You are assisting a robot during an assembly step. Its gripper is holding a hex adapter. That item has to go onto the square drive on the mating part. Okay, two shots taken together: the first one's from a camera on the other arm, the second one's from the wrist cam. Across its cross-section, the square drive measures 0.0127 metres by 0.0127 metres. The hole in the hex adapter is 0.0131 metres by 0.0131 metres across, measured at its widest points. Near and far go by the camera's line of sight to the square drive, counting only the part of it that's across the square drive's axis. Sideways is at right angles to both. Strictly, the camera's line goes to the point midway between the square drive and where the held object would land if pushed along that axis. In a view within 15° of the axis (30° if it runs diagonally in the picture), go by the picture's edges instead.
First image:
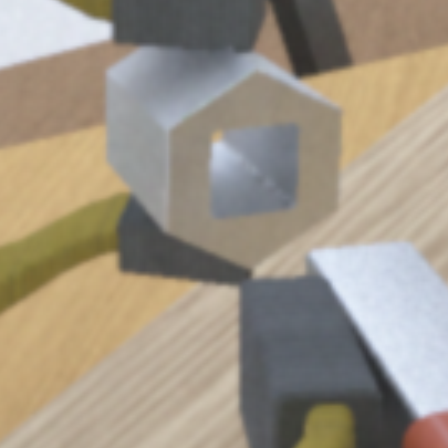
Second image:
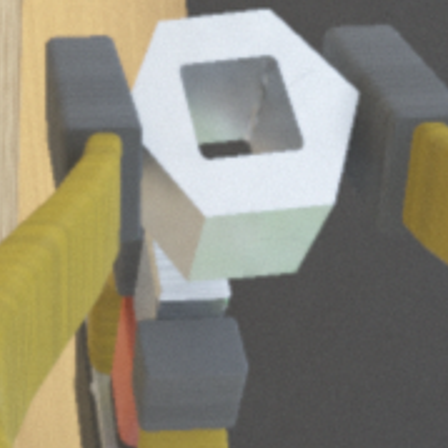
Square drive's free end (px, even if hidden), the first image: (354,290)
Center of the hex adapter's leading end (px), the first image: (255,171)
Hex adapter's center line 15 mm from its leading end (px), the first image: (215,135)
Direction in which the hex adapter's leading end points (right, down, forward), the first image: [0.23, 0.24, -0.94]
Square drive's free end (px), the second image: (186,259)
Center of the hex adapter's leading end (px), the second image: (217,184)
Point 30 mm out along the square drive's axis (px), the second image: (207,175)
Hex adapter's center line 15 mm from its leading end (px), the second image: (228,145)
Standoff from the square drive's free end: 32 mm
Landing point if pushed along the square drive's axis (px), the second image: (194,273)
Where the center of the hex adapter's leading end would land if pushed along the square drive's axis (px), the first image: (334,287)
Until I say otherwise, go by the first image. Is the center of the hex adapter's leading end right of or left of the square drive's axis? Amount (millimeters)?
2 mm left
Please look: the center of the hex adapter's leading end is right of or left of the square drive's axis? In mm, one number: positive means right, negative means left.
-2
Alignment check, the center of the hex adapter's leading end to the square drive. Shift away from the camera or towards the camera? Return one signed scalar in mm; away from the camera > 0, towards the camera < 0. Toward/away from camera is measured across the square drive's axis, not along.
2
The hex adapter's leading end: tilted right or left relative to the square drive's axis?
Right
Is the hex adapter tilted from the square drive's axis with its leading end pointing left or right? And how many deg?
7.7 degrees right
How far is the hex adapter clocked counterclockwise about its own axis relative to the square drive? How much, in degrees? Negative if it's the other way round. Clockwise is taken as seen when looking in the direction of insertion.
2.0
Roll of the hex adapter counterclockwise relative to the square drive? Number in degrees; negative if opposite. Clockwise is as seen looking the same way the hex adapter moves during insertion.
2.0
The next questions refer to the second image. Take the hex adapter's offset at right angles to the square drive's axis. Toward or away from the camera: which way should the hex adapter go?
Away from the camera
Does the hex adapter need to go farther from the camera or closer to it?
Farther from the camera, by 2 mm.
